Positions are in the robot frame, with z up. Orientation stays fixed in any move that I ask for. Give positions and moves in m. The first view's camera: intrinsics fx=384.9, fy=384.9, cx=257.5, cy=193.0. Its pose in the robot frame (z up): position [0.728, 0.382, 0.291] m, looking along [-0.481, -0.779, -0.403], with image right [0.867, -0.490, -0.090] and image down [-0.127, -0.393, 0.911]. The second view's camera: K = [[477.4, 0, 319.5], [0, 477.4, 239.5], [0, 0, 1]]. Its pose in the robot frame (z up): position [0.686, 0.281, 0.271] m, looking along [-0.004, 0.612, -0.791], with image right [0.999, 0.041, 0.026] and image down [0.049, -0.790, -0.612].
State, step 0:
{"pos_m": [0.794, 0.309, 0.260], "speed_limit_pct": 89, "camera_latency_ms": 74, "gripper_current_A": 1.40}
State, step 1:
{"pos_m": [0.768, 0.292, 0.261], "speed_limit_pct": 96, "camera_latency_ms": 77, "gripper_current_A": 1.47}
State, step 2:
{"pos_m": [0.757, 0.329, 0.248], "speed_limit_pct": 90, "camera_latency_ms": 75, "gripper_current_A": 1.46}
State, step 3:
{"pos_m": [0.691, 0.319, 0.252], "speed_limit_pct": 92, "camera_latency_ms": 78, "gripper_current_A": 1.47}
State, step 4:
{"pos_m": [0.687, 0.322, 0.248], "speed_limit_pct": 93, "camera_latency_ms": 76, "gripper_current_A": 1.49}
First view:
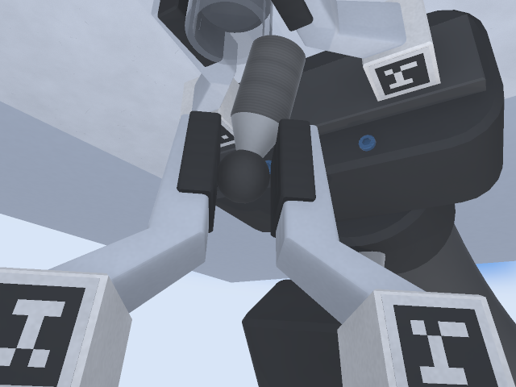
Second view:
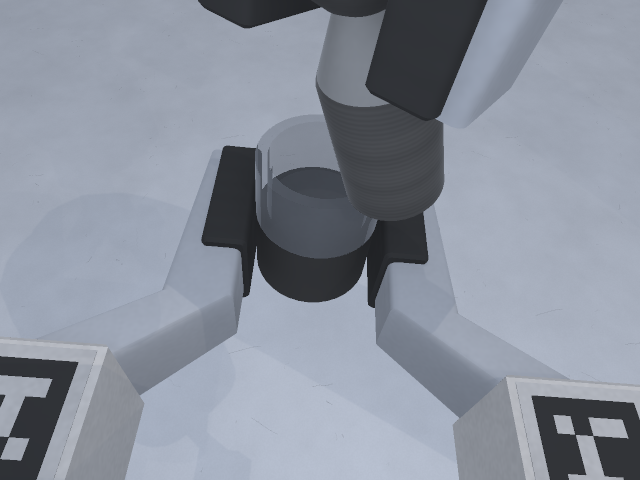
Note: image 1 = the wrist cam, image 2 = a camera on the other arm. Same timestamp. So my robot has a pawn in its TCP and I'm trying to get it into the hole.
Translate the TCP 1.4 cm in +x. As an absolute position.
[0.701, 0.322, 0.248]

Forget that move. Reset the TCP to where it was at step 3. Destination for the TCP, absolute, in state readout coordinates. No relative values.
[0.691, 0.319, 0.252]
